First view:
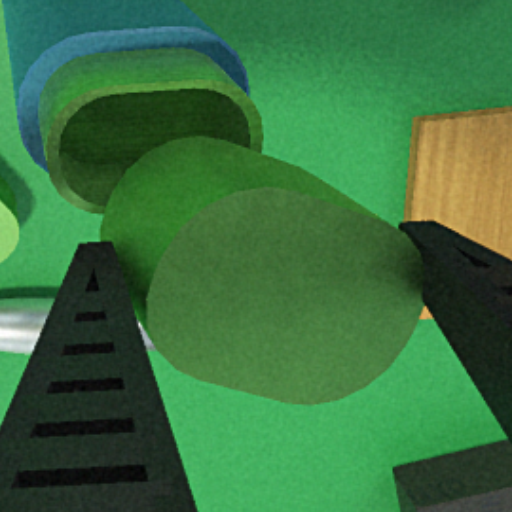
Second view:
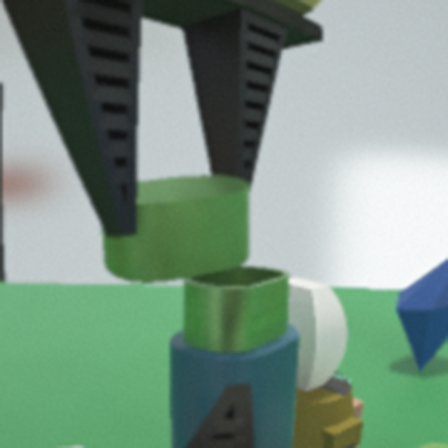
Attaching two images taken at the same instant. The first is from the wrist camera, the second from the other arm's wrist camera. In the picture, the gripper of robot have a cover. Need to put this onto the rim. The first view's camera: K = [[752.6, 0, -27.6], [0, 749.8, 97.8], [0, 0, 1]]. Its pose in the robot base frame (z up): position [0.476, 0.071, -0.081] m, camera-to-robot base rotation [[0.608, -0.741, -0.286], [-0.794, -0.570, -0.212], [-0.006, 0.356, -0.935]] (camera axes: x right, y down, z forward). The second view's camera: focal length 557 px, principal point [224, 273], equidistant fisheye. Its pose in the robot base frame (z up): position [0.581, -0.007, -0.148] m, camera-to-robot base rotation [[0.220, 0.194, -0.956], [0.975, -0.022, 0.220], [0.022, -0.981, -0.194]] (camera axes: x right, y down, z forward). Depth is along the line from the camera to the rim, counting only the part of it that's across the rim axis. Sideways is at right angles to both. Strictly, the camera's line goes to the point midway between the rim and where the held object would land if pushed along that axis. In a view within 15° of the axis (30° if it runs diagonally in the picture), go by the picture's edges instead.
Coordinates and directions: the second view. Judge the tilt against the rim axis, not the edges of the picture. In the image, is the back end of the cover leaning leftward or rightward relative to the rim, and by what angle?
Leftward, 2°

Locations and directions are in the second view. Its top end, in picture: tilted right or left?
left

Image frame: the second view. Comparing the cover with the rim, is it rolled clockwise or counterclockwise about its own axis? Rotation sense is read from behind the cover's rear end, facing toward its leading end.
Clockwise

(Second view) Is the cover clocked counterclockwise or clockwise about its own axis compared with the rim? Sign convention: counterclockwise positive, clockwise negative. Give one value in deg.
-26

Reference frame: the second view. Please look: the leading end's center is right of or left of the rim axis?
Left

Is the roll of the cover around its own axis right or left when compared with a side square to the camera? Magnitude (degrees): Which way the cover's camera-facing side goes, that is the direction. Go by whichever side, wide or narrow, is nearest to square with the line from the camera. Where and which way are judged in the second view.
23° right

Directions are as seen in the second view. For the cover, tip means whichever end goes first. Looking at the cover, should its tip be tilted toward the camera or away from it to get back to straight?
toward

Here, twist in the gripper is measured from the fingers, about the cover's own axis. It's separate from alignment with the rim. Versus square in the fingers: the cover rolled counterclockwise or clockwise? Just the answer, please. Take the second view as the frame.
Clockwise
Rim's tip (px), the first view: [154, 149]
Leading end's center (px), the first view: [220, 234]
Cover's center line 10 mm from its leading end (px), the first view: [258, 270]
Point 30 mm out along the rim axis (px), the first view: [221, 277]
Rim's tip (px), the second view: [238, 275]
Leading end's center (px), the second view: [177, 259]
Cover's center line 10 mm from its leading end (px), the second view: [176, 218]
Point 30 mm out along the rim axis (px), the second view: [241, 147]
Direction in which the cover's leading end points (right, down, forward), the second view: [0.01, 0.93, 0.36]
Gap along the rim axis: 3.5 mm
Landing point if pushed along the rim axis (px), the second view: [177, 274]
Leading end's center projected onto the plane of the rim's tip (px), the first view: [213, 221]

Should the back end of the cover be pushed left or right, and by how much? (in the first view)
Left, 10°

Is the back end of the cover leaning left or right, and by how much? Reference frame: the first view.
Right, 10°
